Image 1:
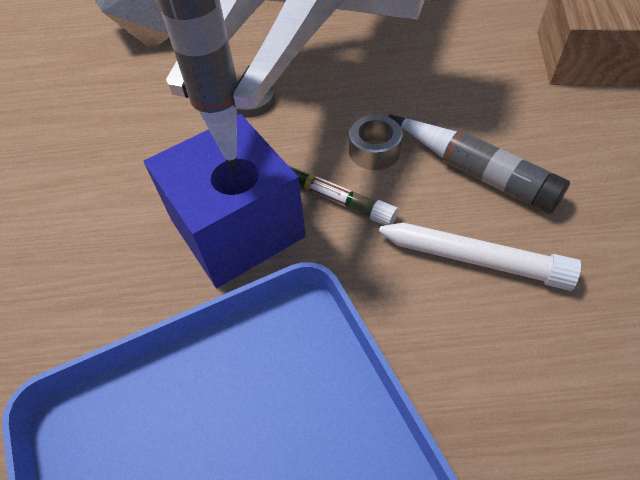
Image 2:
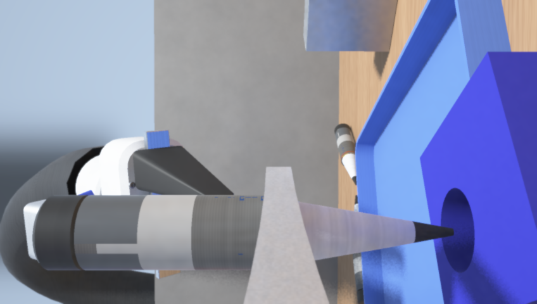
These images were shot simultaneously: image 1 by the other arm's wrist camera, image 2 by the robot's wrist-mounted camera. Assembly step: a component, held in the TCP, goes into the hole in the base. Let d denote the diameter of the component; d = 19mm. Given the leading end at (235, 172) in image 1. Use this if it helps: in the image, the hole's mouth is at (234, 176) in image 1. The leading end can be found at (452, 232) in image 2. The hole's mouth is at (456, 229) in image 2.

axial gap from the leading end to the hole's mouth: 1.4 mm

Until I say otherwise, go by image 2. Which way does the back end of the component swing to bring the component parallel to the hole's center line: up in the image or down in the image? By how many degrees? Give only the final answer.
0.2° up
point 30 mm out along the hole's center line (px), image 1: (220, 125)
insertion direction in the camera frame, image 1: [0.06, 0.57, 0.82]
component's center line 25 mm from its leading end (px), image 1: (223, 129)
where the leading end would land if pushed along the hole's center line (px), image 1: (235, 174)
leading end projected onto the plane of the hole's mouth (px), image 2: (457, 232)

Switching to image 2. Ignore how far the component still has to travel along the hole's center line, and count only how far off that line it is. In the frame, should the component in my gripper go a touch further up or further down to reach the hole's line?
up
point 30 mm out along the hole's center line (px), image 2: (340, 229)
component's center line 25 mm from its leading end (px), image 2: (355, 232)
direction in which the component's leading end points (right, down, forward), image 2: [1.00, 0.00, 0.00]
